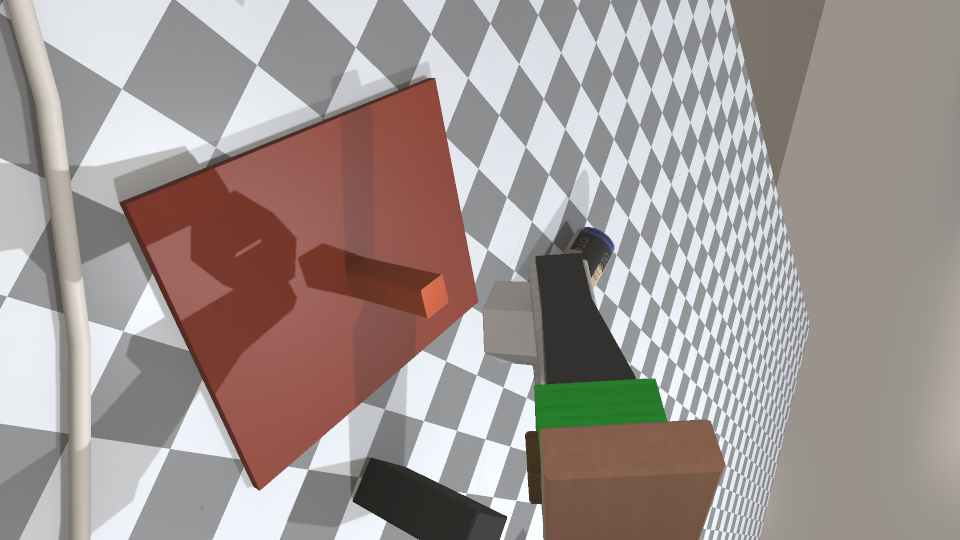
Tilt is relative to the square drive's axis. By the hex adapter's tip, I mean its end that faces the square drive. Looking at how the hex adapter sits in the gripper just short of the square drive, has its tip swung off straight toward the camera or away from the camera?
Its tip has swung 11° toward the camera.

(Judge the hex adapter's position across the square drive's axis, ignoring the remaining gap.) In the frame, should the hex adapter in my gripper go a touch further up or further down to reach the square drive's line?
up

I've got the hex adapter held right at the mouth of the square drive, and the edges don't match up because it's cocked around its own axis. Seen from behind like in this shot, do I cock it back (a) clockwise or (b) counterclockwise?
a

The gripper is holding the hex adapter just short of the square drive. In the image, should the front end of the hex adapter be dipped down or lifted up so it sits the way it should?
up

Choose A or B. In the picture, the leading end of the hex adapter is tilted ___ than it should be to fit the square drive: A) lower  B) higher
A

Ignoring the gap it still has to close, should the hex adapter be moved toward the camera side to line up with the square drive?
No

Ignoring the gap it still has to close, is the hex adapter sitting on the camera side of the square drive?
Yes
